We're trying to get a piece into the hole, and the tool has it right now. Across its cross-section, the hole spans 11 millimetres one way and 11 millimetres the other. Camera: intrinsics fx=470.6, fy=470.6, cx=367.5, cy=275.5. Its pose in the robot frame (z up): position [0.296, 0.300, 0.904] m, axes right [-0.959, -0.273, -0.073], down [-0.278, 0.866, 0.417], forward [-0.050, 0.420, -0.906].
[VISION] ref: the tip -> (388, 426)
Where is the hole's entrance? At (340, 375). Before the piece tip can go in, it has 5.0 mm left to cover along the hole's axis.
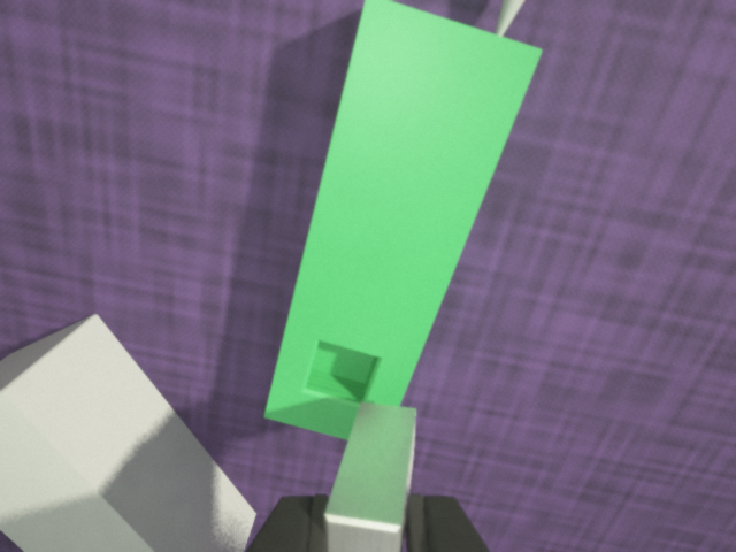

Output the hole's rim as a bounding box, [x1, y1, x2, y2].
[304, 342, 378, 406]
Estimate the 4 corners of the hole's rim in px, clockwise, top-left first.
(318, 342), (378, 359), (361, 406), (304, 390)
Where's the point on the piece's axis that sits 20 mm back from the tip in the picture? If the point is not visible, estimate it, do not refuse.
(368, 518)
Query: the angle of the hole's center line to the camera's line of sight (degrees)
37.3 degrees
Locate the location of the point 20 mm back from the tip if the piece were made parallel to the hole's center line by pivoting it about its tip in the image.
(382, 529)
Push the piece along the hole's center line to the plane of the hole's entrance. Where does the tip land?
(388, 407)
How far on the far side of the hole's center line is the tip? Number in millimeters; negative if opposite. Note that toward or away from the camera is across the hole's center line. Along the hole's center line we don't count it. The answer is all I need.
6
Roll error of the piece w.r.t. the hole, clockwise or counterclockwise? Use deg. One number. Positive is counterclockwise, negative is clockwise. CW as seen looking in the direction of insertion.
15.7
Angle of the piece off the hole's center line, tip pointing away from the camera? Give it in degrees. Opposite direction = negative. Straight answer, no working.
4.2
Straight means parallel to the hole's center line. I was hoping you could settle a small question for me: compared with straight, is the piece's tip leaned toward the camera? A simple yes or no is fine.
No
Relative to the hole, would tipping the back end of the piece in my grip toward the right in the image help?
Yes
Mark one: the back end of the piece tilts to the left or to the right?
left
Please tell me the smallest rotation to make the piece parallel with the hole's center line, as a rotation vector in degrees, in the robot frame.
[-3, -7, 0]
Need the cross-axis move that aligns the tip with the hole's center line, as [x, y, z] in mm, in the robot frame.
[10.4, -4.2, 0.0]
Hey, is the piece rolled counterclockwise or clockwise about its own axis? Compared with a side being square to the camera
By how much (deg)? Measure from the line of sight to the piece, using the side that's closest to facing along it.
counterclockwise, 8.3 degrees
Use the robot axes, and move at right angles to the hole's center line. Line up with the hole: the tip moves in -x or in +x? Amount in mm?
+x, 10 mm
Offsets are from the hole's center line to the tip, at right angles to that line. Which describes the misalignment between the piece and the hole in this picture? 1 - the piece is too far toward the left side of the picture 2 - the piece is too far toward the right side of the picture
2
